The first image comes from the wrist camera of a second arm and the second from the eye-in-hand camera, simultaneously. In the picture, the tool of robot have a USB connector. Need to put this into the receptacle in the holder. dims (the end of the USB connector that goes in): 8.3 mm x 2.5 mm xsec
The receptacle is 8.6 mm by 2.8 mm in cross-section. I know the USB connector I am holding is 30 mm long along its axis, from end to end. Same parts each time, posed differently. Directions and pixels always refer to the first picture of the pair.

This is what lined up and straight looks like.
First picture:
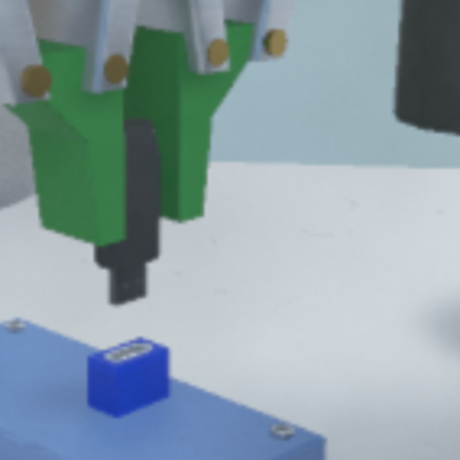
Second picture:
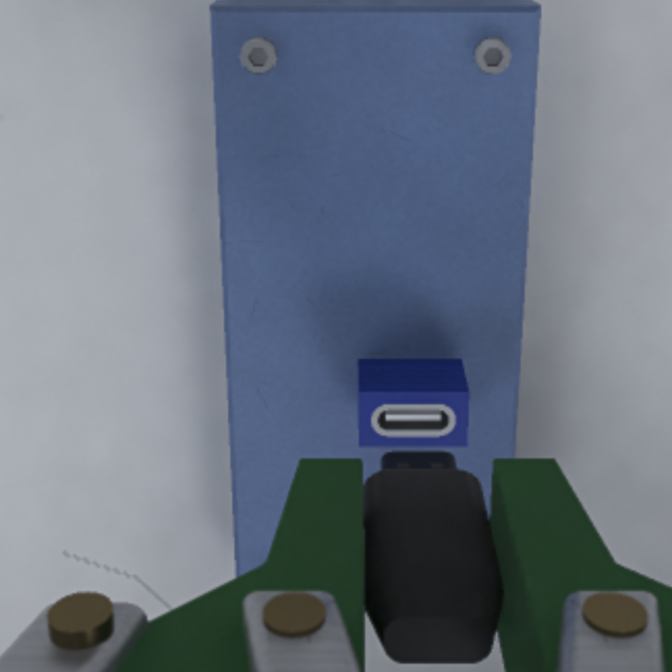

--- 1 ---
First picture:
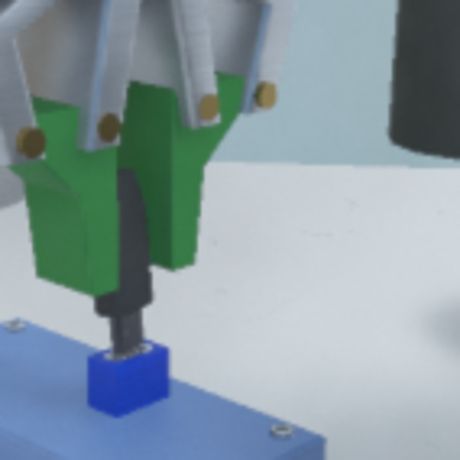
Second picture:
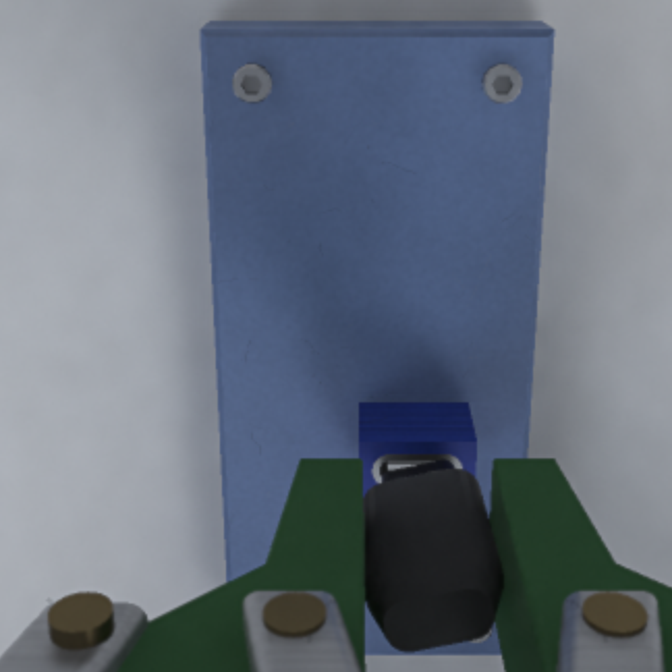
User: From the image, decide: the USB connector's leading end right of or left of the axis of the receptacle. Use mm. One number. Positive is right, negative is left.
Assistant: 0.0
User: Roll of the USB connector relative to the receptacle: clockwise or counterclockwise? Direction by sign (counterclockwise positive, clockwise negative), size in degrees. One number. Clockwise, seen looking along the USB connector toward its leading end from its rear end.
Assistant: 12
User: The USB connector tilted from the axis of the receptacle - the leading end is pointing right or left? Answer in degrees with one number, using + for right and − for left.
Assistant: 5
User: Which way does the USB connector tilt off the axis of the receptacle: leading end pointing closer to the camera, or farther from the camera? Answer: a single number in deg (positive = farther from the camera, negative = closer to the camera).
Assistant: -5
